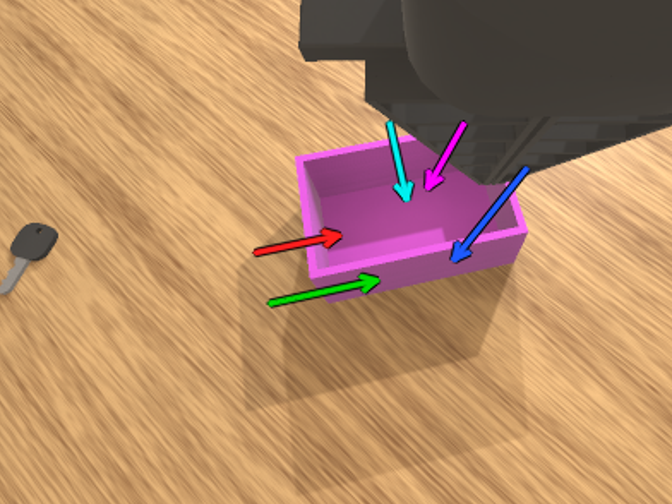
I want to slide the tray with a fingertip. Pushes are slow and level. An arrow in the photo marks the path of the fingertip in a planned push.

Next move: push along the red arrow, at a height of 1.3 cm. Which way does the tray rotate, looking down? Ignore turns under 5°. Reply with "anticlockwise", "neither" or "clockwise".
neither

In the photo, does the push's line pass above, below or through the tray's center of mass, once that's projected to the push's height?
Through it

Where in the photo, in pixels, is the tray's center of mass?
[409, 215]

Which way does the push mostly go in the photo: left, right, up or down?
right
